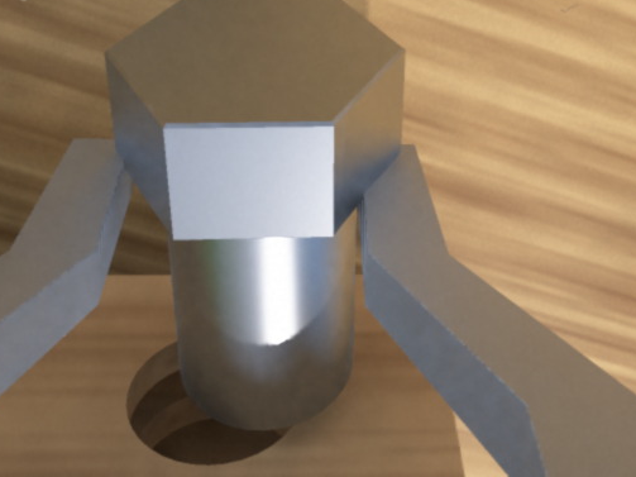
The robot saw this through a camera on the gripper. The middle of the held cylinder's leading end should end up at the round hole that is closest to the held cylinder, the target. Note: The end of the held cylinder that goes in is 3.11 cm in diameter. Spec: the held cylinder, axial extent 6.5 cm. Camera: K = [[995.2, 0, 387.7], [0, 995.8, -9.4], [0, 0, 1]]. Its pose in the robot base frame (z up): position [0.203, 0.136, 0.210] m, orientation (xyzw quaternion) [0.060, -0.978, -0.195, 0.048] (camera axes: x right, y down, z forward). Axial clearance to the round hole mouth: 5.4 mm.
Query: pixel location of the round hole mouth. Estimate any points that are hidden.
(216, 392)
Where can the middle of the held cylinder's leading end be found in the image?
(267, 356)
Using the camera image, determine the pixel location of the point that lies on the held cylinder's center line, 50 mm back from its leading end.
(259, 130)
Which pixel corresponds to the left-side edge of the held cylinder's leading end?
(180, 363)
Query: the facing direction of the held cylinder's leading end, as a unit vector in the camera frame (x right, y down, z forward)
[-0.03, 0.88, 0.47]
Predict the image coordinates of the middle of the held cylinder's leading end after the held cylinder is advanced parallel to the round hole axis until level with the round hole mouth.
(267, 379)
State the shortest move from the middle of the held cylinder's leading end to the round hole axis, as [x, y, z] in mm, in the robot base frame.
[8.8, 0.7, 3.0]
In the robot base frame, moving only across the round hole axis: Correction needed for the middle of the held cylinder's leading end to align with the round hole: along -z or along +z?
+z
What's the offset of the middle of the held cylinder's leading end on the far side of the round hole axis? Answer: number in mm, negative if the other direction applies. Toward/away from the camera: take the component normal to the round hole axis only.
+2.5
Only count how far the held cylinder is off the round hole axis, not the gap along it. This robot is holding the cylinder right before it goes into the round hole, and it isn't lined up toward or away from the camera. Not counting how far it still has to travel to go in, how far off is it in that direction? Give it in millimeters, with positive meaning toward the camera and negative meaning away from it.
-2.5 mm
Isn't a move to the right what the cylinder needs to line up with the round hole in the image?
No
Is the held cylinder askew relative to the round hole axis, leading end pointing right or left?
Right
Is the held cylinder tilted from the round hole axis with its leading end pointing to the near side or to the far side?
Far side
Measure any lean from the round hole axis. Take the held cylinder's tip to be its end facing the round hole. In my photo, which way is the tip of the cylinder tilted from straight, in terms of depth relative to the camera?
Away from the camera
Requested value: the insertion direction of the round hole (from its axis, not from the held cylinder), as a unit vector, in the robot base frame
[-0.08, 1.00, 0.00]
